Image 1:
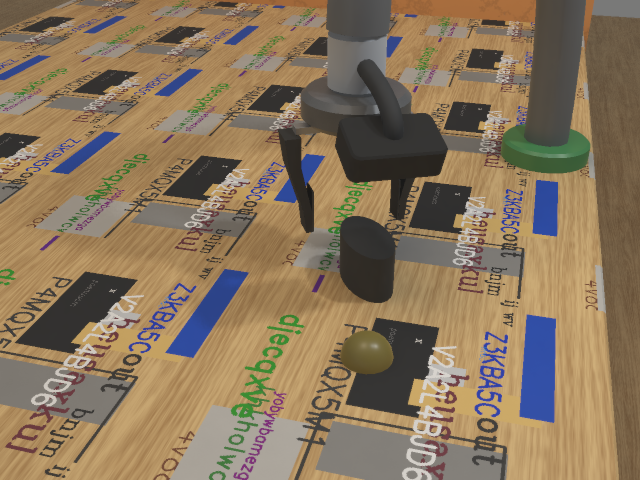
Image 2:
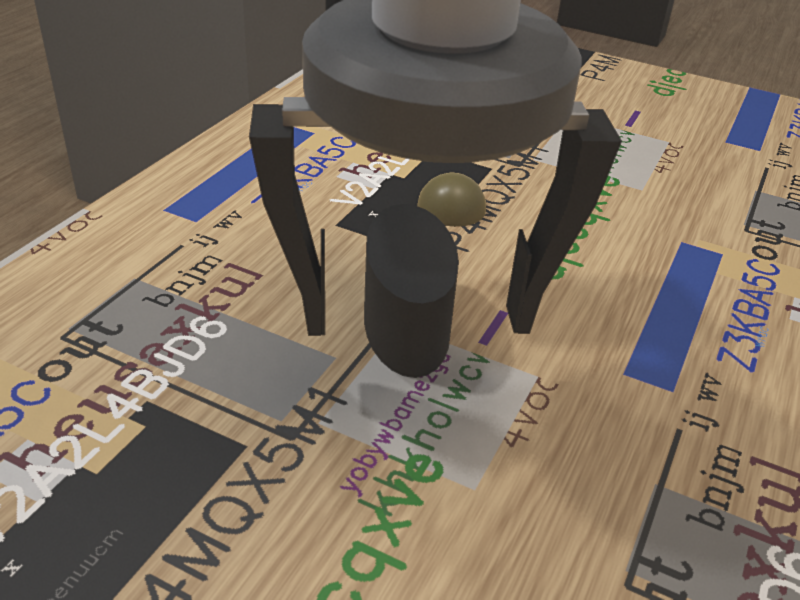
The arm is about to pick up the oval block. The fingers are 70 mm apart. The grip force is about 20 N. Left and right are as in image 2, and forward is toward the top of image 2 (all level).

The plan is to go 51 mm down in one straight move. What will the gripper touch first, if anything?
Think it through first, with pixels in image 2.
Path of the gripper's tip: [418, 320] to [410, 414]
Height above the table: 32 mm to -19 mm
After 34 mm, a finger hits the table at [496, 368].
Answer: The table
